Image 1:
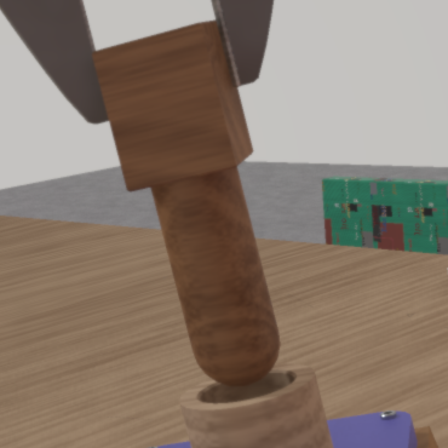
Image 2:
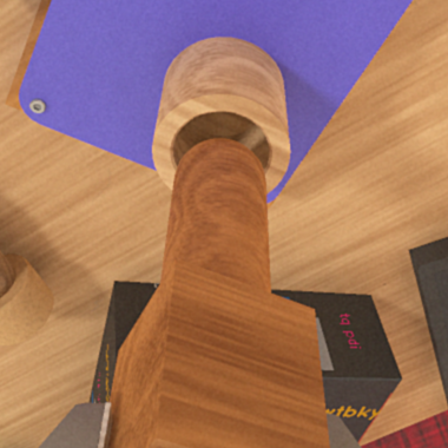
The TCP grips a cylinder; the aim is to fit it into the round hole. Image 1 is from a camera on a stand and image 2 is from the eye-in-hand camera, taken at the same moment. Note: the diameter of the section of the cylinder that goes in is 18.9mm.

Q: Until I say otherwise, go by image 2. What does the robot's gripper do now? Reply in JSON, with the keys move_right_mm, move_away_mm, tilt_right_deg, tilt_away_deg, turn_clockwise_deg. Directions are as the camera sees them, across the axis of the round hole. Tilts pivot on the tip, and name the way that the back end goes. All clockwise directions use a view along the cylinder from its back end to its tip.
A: {"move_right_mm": 0.0, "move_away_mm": -0.5, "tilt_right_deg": 0, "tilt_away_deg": 0, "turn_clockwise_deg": 0}

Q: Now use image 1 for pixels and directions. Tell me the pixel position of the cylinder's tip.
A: [246, 383]

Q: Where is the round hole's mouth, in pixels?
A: [246, 386]

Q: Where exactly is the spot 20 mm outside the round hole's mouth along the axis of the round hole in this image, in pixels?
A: [223, 297]

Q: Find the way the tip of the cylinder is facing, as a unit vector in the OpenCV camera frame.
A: [0.26, 0.96, 0.07]

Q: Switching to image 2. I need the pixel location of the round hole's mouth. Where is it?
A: [221, 154]

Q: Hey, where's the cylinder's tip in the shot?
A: [221, 158]

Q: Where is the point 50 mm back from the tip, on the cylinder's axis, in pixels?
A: [213, 341]

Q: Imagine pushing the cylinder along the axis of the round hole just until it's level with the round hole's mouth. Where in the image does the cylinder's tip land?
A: [221, 156]

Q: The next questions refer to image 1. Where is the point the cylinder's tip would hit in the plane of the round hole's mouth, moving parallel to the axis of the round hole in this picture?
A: [246, 386]

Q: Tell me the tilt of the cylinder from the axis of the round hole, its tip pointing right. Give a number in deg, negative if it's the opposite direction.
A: 0.0
